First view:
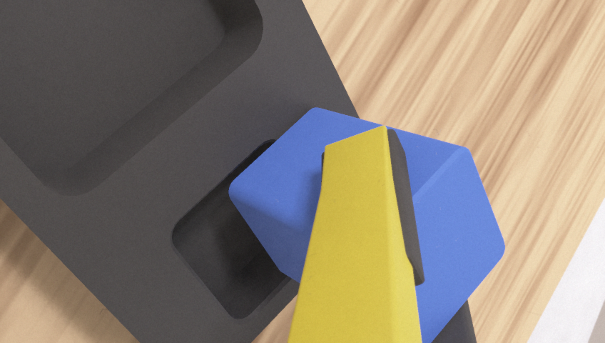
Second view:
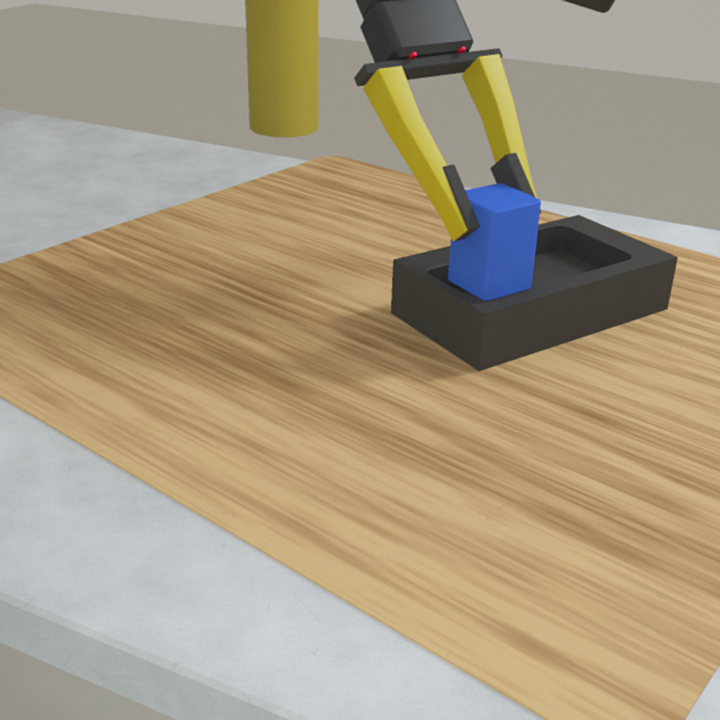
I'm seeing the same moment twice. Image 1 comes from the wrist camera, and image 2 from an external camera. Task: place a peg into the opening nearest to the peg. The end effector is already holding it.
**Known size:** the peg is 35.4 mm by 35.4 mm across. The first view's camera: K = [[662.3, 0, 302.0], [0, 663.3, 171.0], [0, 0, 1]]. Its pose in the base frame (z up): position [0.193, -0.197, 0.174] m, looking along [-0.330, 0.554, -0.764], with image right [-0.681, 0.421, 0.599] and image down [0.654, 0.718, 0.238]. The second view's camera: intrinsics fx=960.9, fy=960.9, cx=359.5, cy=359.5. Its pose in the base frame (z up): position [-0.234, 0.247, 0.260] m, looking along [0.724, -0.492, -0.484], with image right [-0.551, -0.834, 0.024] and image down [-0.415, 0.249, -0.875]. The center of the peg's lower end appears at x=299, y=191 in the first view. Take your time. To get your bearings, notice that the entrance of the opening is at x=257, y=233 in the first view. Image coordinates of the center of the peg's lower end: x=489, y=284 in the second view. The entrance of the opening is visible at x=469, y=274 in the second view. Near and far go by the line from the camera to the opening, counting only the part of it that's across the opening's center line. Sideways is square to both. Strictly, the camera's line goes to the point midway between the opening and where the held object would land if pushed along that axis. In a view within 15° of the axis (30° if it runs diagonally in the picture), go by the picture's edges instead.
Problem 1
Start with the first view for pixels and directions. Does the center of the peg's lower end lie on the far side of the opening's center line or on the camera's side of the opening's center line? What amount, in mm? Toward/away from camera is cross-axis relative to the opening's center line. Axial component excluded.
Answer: Far side, 6 mm
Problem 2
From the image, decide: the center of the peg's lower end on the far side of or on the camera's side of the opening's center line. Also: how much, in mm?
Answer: Far side, 6 mm
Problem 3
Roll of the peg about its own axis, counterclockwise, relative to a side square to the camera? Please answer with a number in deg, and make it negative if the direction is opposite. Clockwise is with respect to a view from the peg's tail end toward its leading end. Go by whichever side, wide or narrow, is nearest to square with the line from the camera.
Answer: -28.1
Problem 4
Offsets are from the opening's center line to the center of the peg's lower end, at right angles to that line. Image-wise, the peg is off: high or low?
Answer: High
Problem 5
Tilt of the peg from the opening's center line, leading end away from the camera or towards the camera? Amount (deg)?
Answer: Towards, 0.1 degrees
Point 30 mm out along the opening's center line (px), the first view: x=327, y=273
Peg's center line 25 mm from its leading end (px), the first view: x=359, y=217
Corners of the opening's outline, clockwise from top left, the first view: x=166, y=235, x=275, y=135, x=332, y=232, x=240, y=327
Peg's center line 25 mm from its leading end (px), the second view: x=493, y=242
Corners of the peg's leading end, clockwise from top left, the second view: x=447, y=279, x=492, y=267, x=531, y=288, x=485, y=301
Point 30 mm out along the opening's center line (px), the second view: x=473, y=225
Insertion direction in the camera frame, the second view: [-0.02, 0.87, 0.48]
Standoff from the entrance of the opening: 0 mm
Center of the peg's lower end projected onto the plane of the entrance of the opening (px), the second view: x=489, y=284
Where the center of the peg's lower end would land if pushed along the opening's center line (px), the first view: x=299, y=190
